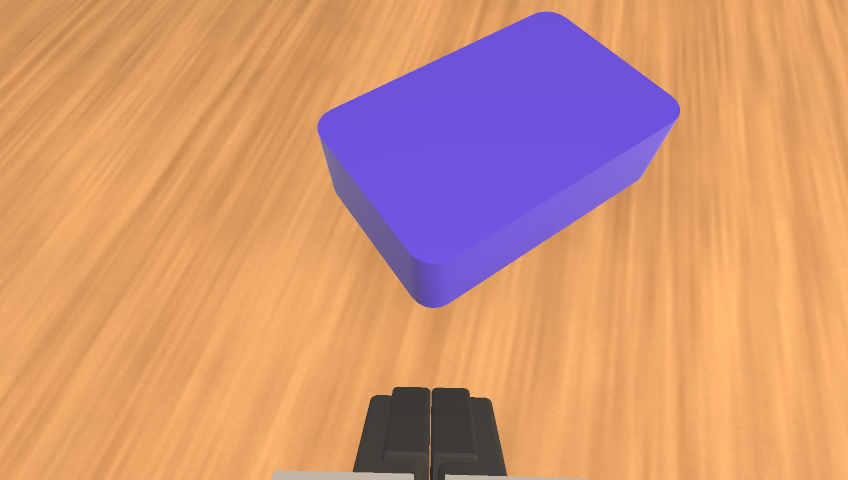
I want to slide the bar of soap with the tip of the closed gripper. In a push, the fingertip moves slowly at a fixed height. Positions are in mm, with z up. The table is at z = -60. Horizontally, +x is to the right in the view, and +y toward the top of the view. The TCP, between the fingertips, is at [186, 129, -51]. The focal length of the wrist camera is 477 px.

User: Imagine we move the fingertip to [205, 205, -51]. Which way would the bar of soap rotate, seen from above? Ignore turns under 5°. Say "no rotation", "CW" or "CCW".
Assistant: CW

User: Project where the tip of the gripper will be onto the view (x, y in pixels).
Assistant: [488, 171]
